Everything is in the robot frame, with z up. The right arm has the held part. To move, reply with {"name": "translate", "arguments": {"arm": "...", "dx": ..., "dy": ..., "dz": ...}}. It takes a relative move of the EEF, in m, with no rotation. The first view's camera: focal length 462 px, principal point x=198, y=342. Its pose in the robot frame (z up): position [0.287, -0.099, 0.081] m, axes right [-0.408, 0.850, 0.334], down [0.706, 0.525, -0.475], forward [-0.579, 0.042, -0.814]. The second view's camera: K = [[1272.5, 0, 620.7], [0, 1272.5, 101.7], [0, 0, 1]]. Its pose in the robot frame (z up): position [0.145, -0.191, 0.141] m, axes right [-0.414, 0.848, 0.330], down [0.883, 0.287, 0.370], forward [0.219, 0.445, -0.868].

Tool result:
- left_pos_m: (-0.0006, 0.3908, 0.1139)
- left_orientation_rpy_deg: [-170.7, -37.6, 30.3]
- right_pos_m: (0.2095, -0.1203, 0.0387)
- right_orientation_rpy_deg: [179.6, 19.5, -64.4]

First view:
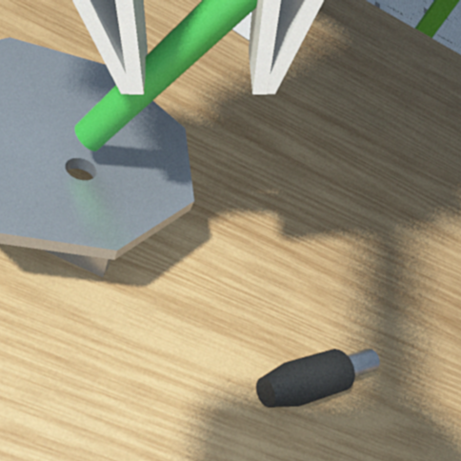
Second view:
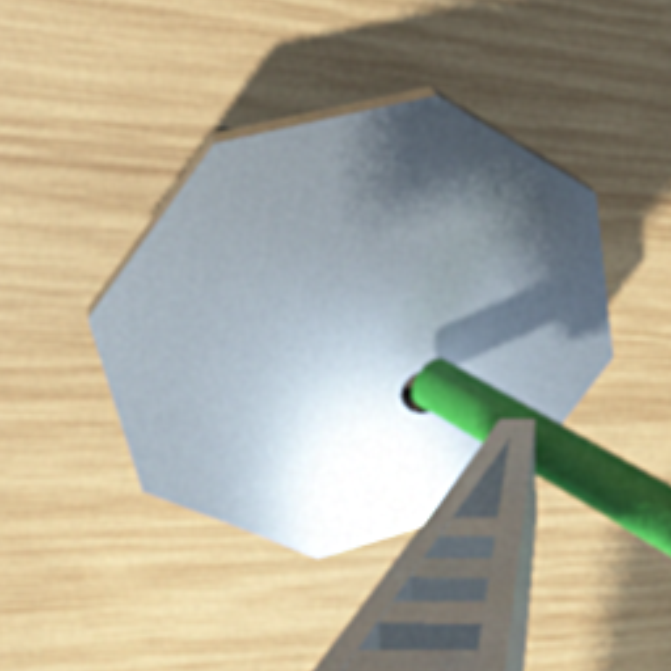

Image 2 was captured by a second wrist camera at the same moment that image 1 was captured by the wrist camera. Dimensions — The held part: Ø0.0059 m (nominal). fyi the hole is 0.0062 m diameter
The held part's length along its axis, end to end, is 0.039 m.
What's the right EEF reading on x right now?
0.2095 m

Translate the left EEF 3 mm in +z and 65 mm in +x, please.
{"name": "translate", "arguments": {"arm": "left", "dx": 0.0650, "dy": 0.0000, "dz": 0.0030}}

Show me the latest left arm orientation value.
[-170.7, -37.6, 30.3]

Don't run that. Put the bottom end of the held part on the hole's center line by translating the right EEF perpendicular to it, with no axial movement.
{"name": "translate", "arguments": {"arm": "right", "dx": 0.0039, "dy": 0.0017, "dz": 0.0000}}
